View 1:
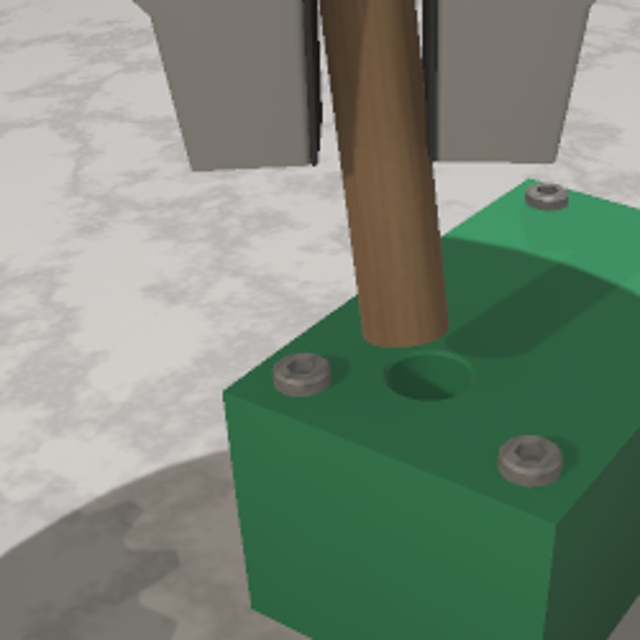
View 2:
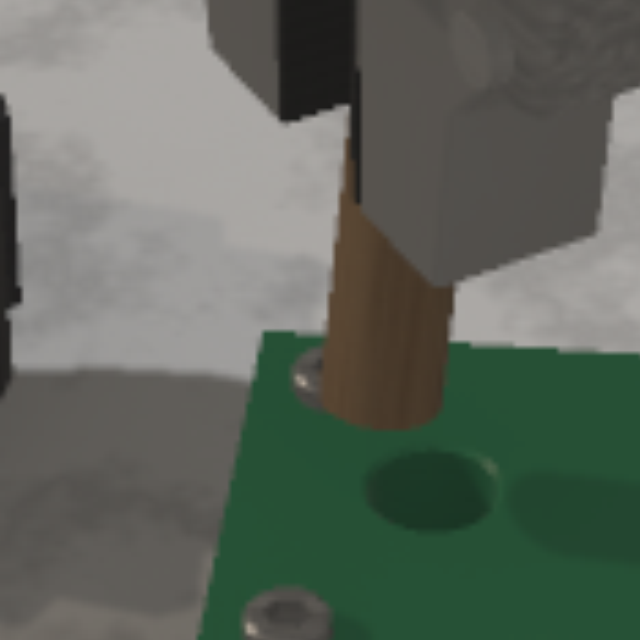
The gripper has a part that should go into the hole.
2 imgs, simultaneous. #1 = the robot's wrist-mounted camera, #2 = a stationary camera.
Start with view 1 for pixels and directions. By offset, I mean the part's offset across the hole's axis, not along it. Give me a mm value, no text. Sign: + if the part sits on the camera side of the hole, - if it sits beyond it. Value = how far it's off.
2.6
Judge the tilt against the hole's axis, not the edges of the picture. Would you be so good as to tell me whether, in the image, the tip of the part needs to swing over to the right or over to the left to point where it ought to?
It needs to swing 6° over to the left.
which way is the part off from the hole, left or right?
left
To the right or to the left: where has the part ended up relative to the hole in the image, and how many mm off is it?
To the left, 2.2 mm
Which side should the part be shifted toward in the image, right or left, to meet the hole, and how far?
Right, 2.2 mm
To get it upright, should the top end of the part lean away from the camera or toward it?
toward
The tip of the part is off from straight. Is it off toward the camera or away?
toward
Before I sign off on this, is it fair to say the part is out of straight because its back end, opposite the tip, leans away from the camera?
Yes
